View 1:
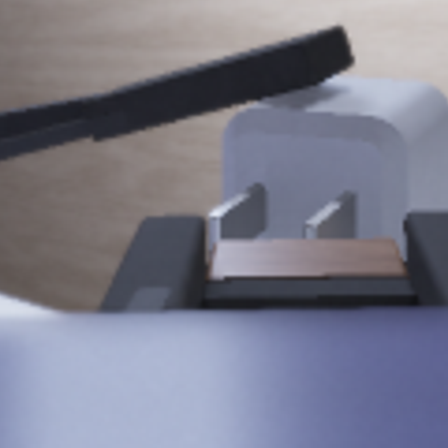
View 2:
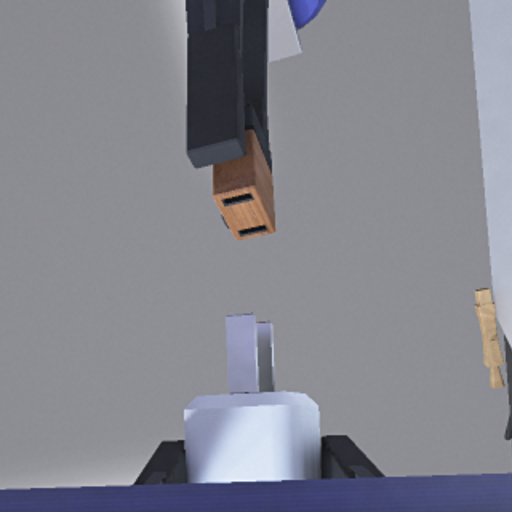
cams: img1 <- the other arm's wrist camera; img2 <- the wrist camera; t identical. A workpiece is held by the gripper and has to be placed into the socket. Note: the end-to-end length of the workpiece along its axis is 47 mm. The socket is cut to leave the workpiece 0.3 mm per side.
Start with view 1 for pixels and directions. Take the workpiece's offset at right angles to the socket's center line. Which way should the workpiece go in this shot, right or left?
It should go right.

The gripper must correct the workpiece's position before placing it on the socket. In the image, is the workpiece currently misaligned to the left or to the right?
To the left

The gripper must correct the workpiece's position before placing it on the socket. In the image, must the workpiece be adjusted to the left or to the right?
To the right

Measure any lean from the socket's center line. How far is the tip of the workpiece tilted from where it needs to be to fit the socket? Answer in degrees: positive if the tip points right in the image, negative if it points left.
-20°

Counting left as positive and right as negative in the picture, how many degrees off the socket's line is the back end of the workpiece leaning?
-20°

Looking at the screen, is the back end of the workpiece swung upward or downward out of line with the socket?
upward

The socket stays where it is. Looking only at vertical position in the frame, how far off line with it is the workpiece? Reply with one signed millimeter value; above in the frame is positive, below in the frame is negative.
-1.6 mm

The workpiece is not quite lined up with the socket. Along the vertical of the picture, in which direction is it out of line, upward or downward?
Downward

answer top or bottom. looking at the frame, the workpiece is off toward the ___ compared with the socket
bottom
